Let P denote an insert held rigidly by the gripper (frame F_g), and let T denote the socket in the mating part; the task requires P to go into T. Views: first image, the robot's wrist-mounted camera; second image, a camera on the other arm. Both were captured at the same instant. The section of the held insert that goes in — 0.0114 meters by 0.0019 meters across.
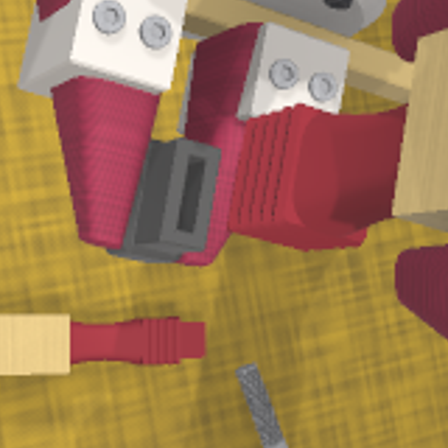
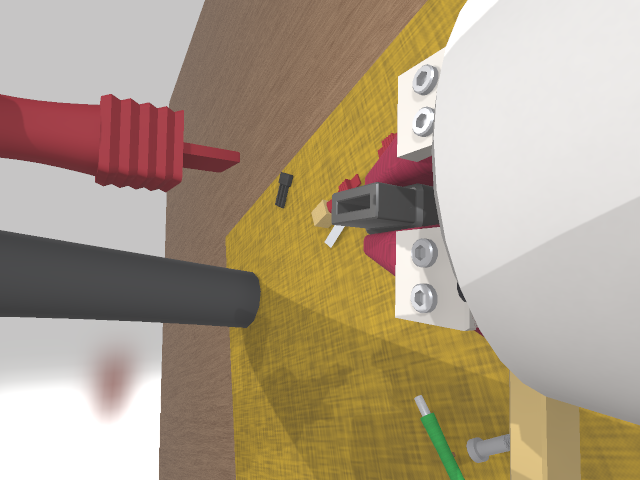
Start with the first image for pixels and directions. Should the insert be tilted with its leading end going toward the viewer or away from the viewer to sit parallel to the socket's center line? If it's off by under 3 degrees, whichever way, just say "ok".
ok
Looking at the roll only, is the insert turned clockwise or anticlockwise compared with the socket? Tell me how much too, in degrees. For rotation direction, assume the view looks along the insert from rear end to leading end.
Clockwise, 1.1 degrees
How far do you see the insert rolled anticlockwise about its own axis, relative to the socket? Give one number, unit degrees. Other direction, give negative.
-1.1
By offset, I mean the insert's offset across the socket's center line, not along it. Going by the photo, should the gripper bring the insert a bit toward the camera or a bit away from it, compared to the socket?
A bit away from the camera, 7 mm.
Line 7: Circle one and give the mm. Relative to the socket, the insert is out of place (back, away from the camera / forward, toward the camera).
Forward, toward the camera, 7 mm
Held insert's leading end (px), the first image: (238,192)
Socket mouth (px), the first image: (192,194)
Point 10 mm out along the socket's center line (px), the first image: (218,189)
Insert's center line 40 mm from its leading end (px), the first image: (426,157)
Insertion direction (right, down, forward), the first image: [-0.49, 0.06, 0.87]
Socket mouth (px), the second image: (352,204)
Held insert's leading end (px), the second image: (230,163)
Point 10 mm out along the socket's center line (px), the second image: (316,199)
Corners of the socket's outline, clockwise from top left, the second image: (336,202), (369,194), (369,207), (336,213)
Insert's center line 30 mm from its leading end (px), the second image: (48,134)
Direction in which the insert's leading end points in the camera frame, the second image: [0.83, 0.03, 0.56]
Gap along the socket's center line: 29 mm
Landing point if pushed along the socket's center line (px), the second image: (343,184)
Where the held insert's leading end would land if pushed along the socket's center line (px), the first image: (157,207)
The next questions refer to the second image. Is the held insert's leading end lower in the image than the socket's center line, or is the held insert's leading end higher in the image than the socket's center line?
Higher
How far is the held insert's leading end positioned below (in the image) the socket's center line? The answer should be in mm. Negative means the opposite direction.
-5
